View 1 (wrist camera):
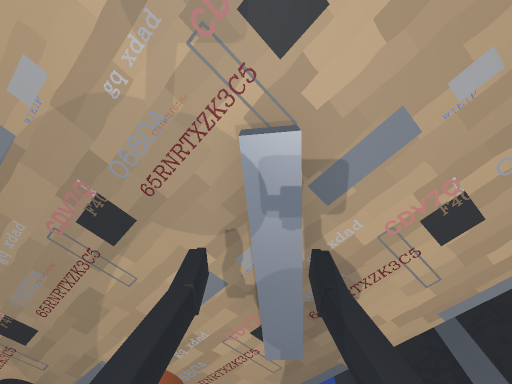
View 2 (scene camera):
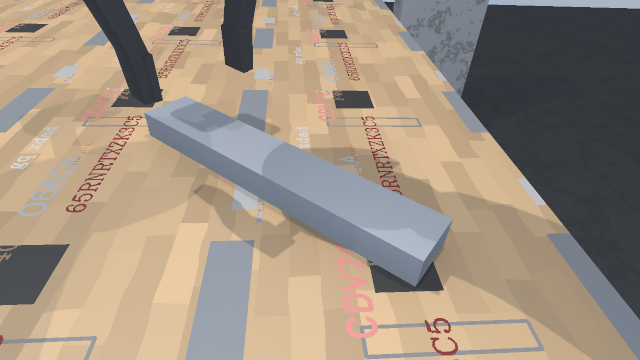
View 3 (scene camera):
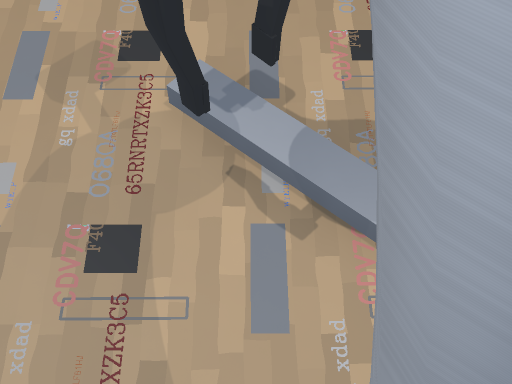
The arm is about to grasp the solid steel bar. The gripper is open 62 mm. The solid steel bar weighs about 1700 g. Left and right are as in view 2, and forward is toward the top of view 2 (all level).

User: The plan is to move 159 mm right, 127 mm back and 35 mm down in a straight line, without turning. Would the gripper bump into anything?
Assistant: No.
